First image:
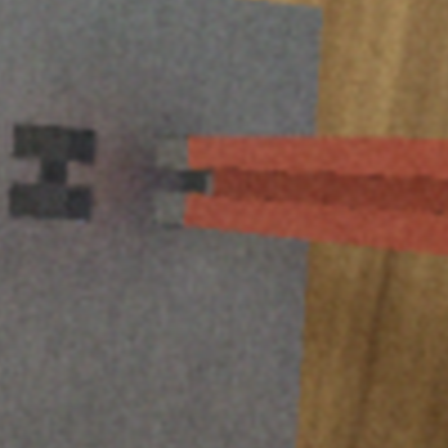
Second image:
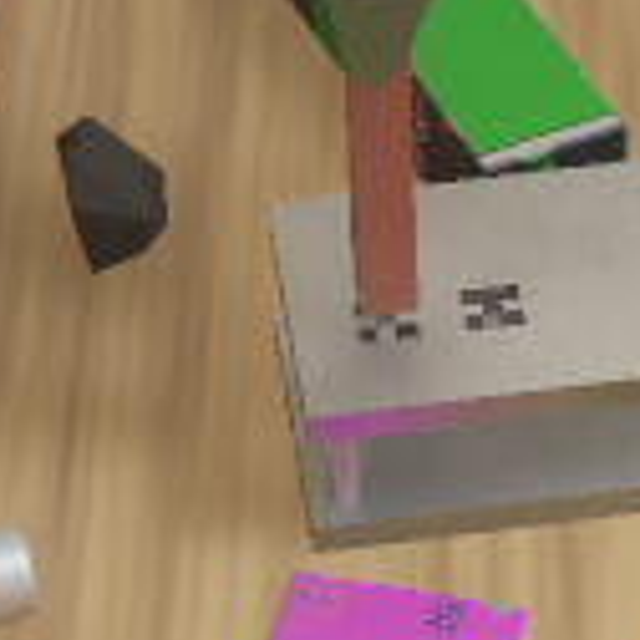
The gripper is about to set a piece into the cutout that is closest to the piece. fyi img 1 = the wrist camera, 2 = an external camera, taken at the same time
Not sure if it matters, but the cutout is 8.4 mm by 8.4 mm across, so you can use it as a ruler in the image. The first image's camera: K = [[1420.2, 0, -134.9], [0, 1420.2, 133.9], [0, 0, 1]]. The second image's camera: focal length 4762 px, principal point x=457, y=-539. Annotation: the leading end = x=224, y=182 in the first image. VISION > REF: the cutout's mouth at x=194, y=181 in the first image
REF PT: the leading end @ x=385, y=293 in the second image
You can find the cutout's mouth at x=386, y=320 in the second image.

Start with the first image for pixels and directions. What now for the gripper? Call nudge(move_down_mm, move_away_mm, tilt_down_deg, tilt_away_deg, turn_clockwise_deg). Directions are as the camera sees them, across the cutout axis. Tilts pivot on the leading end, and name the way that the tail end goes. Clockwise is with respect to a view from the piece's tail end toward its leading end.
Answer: nudge(0.1, 0.1, 0, 0, 0)
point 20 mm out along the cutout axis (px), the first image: x=335, y=191
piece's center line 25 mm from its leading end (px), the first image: x=423, y=195
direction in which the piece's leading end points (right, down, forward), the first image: [-0.36, -0.01, 0.93]
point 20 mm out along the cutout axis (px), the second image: x=381, y=210
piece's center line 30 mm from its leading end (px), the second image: x=379, y=126
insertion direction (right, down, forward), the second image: [0.02, 0.85, 0.52]
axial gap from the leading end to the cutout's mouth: 5 mm
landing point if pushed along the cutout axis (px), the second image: x=386, y=320
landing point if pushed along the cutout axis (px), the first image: x=193, y=180
